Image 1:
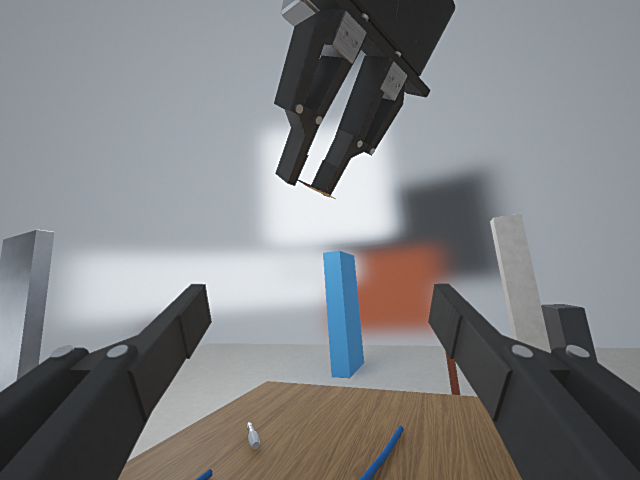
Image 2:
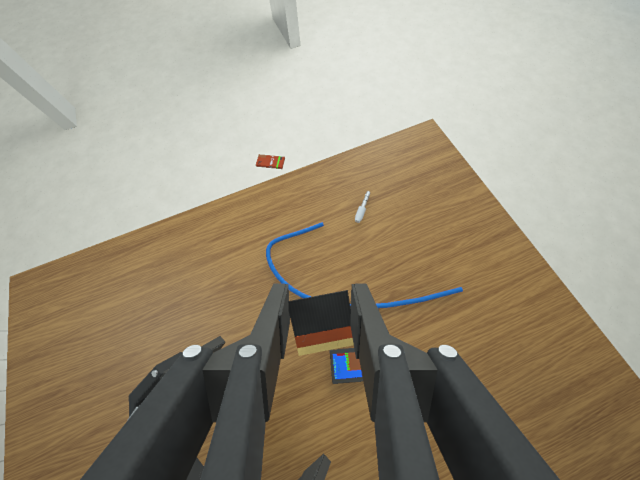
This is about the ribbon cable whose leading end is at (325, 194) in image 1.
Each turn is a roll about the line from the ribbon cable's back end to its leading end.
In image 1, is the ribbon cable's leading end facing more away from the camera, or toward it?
Toward
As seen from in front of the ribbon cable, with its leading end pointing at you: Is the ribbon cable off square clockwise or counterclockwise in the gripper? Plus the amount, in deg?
4 degrees clockwise
